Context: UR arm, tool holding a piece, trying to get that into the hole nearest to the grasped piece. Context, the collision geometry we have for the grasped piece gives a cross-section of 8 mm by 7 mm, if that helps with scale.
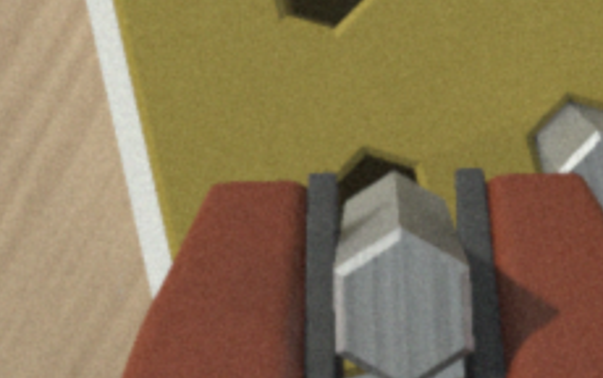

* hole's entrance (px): [378, 206]
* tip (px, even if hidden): [396, 230]
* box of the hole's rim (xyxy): [331, 156, 426, 256]
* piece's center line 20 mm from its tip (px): [399, 270]

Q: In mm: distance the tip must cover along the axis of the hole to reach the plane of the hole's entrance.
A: Hard to tell when looking along the axis: roughly 19 to 35 mm. A look from the side would settle it.
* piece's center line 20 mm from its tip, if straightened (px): [389, 279]
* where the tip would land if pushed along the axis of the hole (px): [402, 186]
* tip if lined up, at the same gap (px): [367, 254]

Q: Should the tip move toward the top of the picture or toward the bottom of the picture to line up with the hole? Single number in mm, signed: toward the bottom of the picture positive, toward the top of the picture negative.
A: 2

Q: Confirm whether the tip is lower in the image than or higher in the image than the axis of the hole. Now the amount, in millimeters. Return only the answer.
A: 2 mm higher

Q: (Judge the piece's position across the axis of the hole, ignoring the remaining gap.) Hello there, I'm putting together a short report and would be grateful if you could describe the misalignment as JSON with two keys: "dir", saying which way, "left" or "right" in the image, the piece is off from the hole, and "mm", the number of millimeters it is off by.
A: {"dir": "right", "mm": 2}

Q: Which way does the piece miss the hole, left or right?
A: right

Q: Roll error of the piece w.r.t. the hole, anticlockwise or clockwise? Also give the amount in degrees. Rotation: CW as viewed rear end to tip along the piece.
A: 12.7 degrees clockwise

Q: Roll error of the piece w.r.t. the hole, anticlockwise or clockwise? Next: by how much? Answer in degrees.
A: 12.7 degrees clockwise

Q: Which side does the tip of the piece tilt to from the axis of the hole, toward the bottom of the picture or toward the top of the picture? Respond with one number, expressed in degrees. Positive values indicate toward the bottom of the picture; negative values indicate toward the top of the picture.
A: 1.5

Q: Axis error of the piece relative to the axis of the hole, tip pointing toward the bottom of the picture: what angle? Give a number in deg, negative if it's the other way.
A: 1.5
